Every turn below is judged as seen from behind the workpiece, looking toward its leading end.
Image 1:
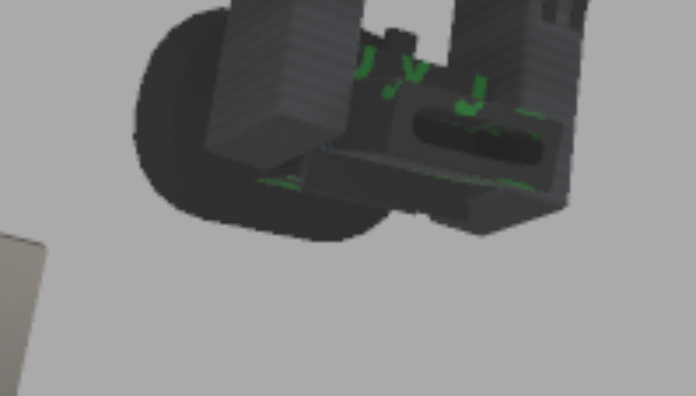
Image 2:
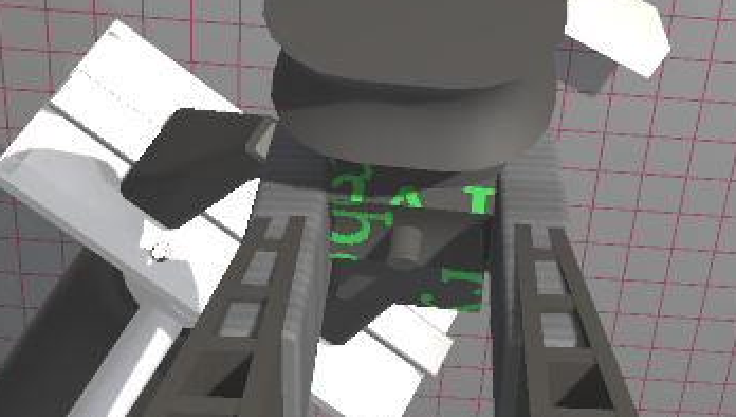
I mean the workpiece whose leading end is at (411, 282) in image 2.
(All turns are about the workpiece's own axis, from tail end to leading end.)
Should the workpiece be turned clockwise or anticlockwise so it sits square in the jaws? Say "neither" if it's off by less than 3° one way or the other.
anticlockwise
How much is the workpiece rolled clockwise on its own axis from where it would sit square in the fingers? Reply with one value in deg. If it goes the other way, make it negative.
5
